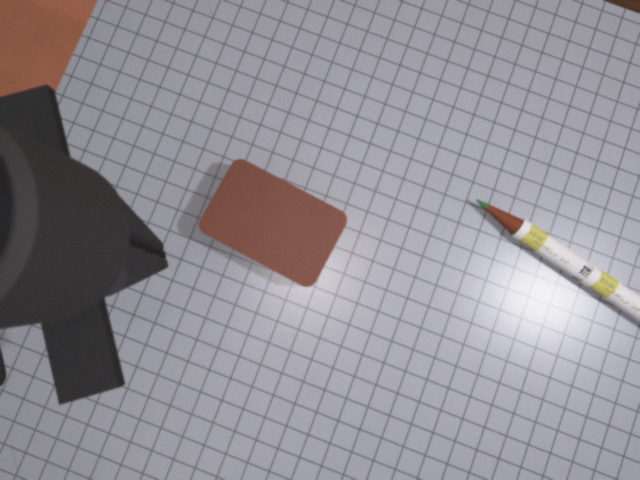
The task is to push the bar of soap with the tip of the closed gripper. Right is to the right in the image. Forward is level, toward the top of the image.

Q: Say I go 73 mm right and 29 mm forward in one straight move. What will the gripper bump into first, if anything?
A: The bar of soap
